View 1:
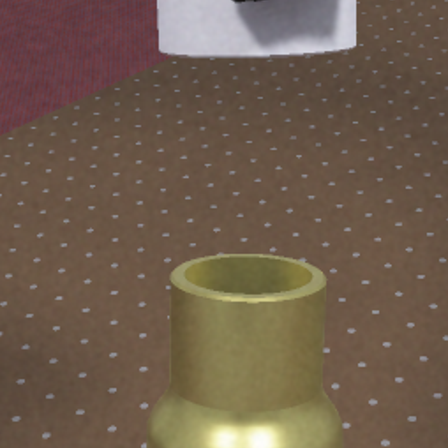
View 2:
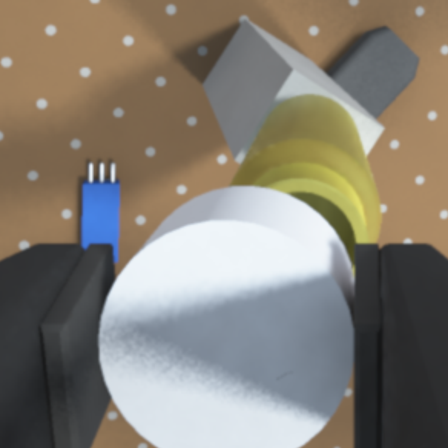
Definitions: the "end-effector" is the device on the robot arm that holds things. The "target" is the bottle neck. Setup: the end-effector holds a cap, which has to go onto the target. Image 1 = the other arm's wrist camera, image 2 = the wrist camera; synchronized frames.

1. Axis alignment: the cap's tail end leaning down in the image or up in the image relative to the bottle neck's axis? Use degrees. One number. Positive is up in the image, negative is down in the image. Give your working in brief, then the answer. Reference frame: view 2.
Leading end at (246, 293)
10 mm back along its center line: (233, 328)
If it were straight, that would be at (237, 324)
The difference has a component of 3.8 px down in the image
At about 10.48 px/mm, that's 3.8 / 10.48 = 0.4 mm
Its tail end leans asin(0.4 / 10) = 2° that way, so its leading end points up in the image
So: -2
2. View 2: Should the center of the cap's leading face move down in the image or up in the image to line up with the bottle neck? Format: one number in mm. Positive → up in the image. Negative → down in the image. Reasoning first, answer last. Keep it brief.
Leading end at (246, 293), bottle neck at (299, 248)
Gap along the axis ≈ 25.7 mm
Pushed straight on, it lands at (262, 235)
Its miss has a component of 13.3 px up in the image
Scale that way ≈ 7.49 px/mm
Offset = 13.3 / 7.49 = 1.8 mm
So: -1.8
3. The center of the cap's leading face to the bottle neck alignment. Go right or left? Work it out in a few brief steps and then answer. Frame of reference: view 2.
Leading end at (246, 293), bottle neck at (299, 248)
Gap along the axis ≈ 25.7 mm
Pushed straight on, it lands at (262, 235)
Its miss has a component of 36.9 px left
Scale that way ≈ 7.59 px/mm
Offset = 36.9 / 7.59 = 4.9 mm
So: Right
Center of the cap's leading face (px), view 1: (257, 49)
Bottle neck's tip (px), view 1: (248, 274)
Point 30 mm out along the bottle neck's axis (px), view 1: (253, 15)
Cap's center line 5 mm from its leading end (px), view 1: (256, 5)
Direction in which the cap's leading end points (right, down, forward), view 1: [0.03, 0.96, 0.28]
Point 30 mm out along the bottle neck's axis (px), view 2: (291, 322)
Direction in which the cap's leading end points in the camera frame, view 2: [0.00, -0.11, 0.99]
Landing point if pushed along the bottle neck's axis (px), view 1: (252, 262)
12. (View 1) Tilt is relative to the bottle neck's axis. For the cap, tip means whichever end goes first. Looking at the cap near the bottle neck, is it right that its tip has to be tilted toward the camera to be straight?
No
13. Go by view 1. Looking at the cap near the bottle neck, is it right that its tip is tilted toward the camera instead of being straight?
Yes
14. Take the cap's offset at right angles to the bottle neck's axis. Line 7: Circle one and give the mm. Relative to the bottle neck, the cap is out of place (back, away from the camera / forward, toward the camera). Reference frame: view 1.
Back, away from the camera, 5.2 mm
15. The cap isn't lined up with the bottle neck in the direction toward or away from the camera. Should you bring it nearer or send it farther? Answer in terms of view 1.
Nearer
